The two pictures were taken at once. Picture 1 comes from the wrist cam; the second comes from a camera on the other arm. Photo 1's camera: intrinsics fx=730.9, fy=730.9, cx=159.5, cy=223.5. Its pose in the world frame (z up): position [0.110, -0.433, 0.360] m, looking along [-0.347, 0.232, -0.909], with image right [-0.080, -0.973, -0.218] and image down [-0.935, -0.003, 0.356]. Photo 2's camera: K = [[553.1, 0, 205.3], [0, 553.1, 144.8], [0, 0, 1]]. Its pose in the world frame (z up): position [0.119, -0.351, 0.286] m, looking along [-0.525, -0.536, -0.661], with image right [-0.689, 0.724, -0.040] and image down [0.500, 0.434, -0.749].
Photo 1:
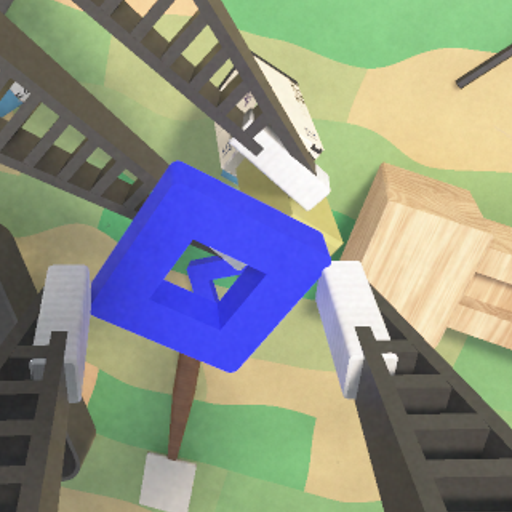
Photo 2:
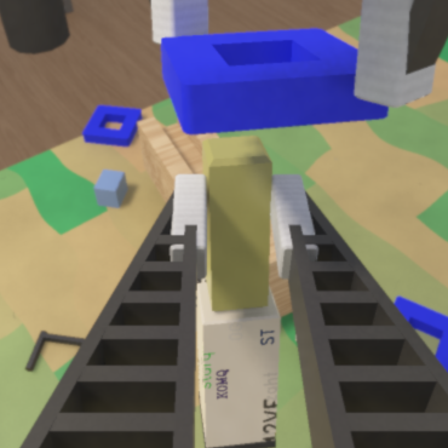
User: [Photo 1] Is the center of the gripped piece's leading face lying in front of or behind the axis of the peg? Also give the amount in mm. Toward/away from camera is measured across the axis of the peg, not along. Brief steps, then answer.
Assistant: Photo 1: leading end at (204, 260), peg at (298, 254)
Photo 2: leading end at (262, 94), peg at (235, 146)
Let g be the gap along the axis, d the offset away from photo 1's camera, and s the offset to the right in photo 1
s ≈ -21.3 mm
In photo 1 it looks -3.6 mm out along the axis: 0.61 g + 0.79 d + 0.07 s = -3.6
In photo 2 it looks 10.4 mm out along the axis: 0.92 g + 0.33 d + 0.23 s = 10.4
Solving: g = 24.3 mm, d = -21.5 mm
Answer: 21.5 mm in front

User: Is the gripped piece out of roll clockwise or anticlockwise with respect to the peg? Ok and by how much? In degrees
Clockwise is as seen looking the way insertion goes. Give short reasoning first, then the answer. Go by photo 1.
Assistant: Across its leading end, its midline runs from (128, 225) to (275, 293)
Matched to the peg, that would run from (131, 221) to (272, 297)
So it's rolled about 3° anticlockwise
Answer: 3° anticlockwise

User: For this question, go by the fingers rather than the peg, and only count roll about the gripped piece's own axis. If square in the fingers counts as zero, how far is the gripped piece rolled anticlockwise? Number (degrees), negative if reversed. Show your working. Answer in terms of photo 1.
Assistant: Across its leading end, its midline runs from (128, 225) to (275, 293)
Square in the fingers, that would run from (118, 262) to (291, 259)
So it's rolled about 31° clockwise
Answer: -31

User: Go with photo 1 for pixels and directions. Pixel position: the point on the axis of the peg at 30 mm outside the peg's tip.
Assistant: (320, 335)

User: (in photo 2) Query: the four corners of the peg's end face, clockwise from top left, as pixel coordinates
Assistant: (207, 138), (255, 135), (265, 155), (213, 159)

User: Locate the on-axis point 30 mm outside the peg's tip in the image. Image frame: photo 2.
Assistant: (235, 34)

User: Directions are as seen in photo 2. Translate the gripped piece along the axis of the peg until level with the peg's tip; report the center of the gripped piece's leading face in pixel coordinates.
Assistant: (260, 201)

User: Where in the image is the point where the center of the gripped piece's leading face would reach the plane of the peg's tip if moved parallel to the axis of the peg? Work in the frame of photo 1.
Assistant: (199, 199)

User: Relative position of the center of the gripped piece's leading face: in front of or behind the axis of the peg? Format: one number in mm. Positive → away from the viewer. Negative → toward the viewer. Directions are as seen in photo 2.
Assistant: -29.6

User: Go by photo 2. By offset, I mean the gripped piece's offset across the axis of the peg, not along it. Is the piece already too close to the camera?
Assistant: Yes
